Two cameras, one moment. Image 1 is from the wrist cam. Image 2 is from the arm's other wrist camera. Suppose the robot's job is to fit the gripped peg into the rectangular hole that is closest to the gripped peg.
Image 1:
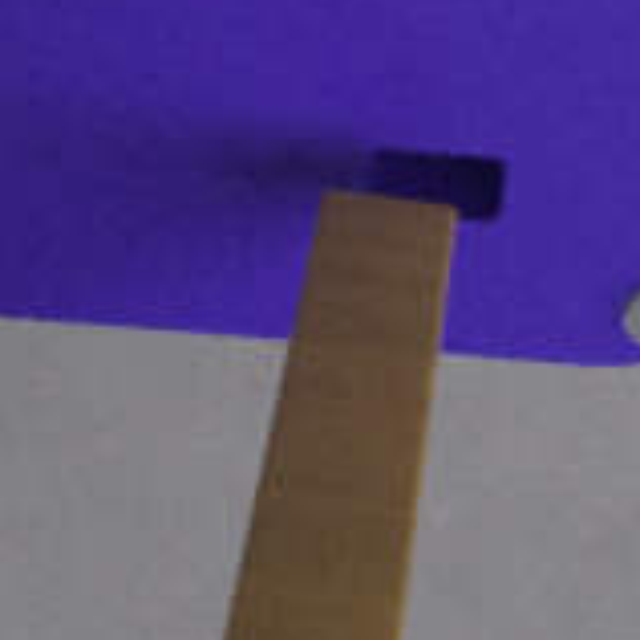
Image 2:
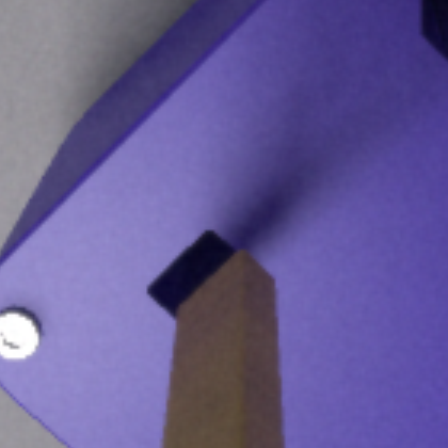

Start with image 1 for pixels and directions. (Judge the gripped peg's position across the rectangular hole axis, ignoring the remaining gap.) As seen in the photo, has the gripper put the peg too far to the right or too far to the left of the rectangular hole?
It has put it too far to the left.

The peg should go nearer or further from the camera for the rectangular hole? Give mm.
Further, 1.7 mm.

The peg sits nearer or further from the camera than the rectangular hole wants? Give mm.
Nearer, 1.7 mm.

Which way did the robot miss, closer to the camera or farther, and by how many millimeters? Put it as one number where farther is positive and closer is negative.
-1.7 mm

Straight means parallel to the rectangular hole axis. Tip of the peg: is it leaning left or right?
Right.

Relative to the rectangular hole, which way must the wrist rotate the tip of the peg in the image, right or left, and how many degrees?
Left, 4 degrees

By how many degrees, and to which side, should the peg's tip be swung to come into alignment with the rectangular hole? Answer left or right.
4 degrees, left
